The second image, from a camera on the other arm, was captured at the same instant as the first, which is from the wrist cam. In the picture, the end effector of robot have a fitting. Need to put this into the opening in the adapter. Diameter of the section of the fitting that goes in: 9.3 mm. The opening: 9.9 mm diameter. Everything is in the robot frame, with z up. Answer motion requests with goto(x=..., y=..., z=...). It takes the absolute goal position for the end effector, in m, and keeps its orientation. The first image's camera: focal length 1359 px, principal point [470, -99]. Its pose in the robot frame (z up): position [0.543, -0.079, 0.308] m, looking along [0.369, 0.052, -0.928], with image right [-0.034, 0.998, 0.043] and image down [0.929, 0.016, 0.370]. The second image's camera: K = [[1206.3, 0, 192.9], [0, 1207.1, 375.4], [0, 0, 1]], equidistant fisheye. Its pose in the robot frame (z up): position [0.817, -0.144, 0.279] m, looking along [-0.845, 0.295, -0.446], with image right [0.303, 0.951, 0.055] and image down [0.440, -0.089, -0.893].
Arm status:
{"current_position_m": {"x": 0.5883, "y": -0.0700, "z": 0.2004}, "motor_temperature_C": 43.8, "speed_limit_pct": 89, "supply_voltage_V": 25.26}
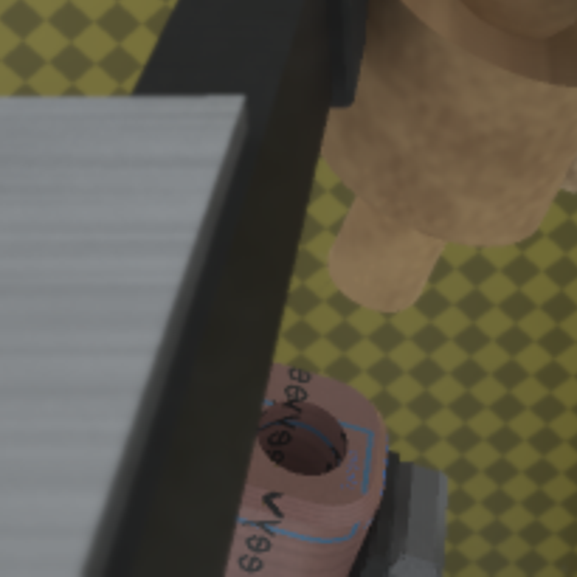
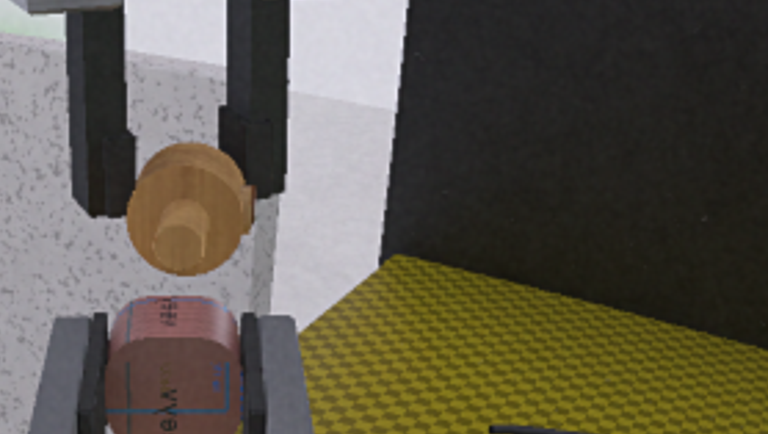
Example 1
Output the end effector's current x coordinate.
0.5883 m
